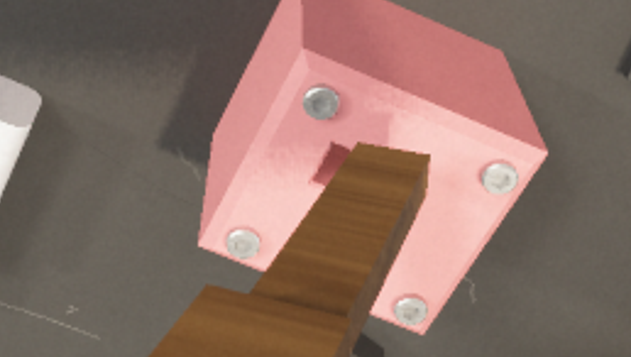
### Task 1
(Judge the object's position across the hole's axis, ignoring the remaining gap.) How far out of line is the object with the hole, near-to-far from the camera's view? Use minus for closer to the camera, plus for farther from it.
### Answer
-8 mm
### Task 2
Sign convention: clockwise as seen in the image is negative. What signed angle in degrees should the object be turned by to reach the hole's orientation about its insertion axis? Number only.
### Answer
-24
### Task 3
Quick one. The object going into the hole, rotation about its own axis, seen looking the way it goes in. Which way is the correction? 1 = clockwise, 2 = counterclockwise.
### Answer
1
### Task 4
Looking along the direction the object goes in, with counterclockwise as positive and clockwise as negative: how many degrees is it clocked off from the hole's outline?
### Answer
24°
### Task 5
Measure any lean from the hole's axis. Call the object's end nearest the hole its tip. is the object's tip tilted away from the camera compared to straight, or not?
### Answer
yes
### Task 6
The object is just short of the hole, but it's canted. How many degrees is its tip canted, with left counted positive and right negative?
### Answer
-17°
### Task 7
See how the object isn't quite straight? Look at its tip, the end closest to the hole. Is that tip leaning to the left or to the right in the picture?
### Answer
Right
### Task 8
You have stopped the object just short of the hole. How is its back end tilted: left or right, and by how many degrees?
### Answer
Left, 17°
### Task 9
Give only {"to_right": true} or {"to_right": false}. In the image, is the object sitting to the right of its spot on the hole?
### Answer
{"to_right": true}
